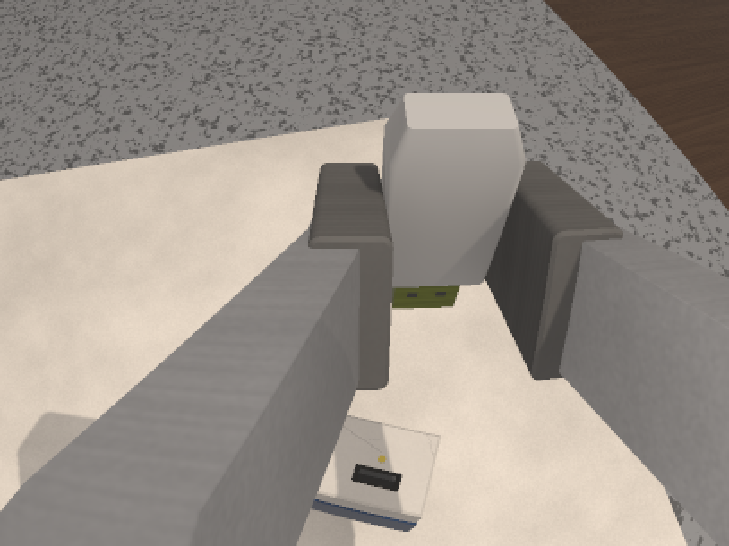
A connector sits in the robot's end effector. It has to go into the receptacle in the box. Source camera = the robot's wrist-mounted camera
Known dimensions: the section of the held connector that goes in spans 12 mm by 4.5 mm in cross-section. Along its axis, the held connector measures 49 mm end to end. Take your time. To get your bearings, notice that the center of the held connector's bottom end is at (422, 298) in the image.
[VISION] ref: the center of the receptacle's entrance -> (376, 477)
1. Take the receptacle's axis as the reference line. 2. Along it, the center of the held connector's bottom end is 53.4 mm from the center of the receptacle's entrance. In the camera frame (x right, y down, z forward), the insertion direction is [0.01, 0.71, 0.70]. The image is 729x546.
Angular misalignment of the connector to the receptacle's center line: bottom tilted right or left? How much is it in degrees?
0 deg
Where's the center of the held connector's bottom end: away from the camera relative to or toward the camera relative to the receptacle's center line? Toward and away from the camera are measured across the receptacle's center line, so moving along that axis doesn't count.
away
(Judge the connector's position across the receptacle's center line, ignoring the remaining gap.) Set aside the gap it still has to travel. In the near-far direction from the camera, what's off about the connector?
It's too far from the camera.
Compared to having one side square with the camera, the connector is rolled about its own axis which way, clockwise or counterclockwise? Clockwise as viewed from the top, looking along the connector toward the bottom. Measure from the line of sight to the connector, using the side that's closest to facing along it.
counterclockwise
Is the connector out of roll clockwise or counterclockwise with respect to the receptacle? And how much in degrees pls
counterclockwise, 15 deg
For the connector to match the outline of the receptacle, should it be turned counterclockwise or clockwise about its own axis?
clockwise
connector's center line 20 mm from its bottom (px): (434, 240)
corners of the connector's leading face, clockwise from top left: (391, 289), (451, 287), (453, 307), (392, 309)
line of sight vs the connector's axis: 29 deg
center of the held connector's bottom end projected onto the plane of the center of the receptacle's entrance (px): (400, 389)
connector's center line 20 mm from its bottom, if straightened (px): (434, 240)
